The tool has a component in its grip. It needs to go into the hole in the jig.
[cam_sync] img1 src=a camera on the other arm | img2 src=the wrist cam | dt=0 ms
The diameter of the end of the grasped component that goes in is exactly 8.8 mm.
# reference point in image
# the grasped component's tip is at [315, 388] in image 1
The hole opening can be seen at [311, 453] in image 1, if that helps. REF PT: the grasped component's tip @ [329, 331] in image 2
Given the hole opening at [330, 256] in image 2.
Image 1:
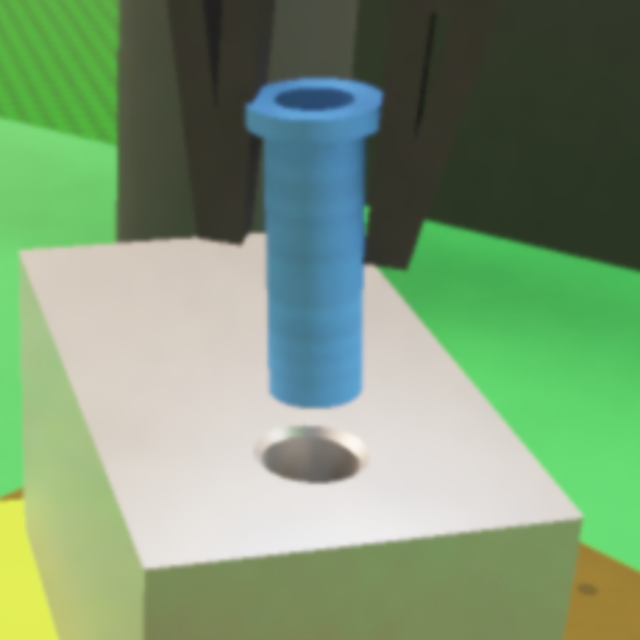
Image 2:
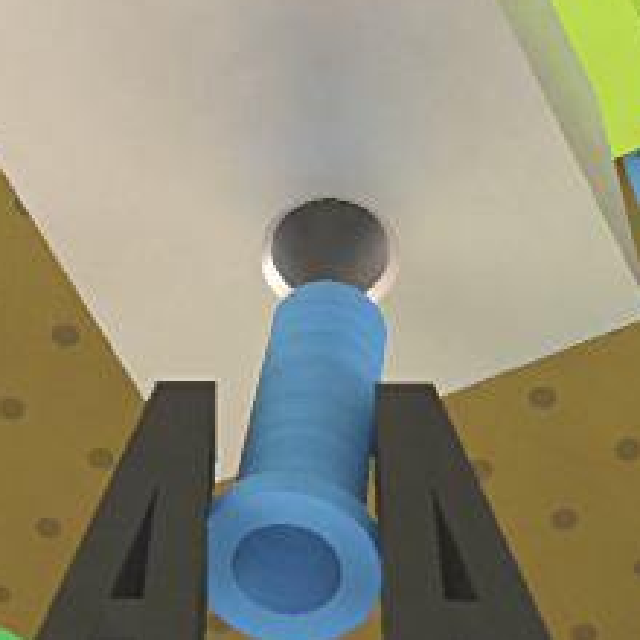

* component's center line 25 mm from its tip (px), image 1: [314, 128]
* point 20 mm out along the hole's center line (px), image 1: [325, 263]
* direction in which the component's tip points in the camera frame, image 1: [0.04, 0.89, 0.46]
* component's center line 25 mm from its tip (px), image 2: [291, 542]
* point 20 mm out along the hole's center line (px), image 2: [323, 404]
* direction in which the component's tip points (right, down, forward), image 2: [0.12, -0.37, 0.92]
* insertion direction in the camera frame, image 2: [0.05, -0.39, 0.92]
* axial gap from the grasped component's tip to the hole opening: 8.1 mm
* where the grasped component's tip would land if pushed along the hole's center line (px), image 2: [331, 275]
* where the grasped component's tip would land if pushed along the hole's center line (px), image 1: [309, 462]

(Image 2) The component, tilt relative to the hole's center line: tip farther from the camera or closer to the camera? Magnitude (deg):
farther, 0.7°

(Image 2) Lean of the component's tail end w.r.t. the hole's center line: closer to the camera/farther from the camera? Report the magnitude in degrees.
closer, 0.7°

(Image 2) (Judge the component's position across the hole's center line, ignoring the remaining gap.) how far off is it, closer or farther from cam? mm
farther, 1.8 mm

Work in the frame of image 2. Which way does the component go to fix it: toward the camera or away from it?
Toward the camera, 1.8 mm.

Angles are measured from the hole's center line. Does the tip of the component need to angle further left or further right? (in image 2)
Further left

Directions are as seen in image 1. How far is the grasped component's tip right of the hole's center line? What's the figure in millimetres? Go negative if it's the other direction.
-0.1

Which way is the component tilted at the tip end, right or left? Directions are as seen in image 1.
Right

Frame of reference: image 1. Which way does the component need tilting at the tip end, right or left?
Left
